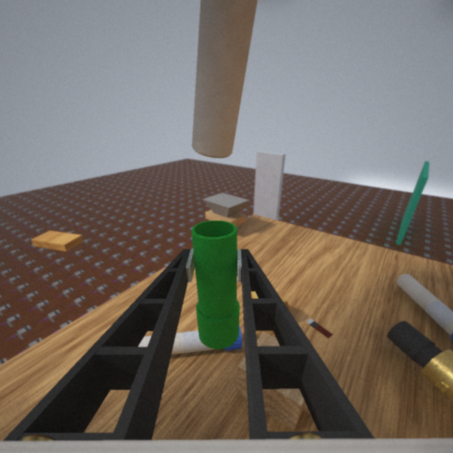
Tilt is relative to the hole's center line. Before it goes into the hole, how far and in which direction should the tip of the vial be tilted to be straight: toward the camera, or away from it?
11° toward the camera
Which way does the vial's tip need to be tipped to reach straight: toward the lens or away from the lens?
Toward the lens, by 11°.
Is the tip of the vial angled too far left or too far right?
Too far left
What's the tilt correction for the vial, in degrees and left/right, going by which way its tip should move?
9° right
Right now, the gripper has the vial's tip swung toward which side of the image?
Left
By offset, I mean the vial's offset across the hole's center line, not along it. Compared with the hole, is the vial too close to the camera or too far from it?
Too far
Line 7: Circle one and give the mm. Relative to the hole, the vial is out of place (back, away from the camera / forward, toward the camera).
Back, away from the camera, 11.5 mm
